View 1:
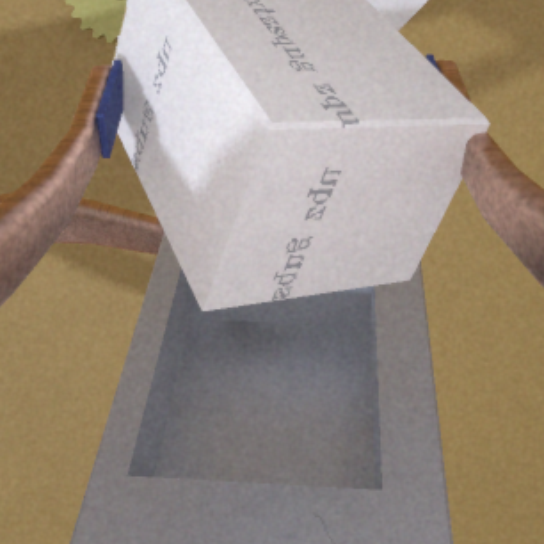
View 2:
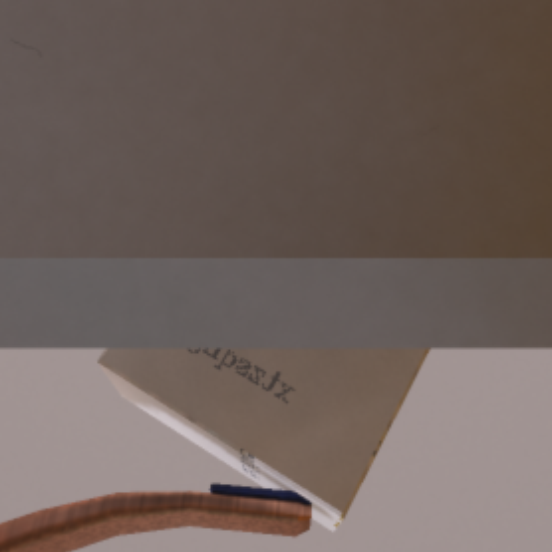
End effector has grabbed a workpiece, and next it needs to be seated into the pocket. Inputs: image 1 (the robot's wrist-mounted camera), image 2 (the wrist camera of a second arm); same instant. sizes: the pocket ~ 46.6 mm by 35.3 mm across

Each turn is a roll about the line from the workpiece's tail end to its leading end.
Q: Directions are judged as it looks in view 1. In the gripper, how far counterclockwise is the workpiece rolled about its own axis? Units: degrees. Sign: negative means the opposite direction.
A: 26

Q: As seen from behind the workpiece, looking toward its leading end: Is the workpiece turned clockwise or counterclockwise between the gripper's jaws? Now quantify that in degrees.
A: counterclockwise, 26 deg

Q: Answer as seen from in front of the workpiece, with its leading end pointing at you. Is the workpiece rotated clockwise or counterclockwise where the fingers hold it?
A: clockwise
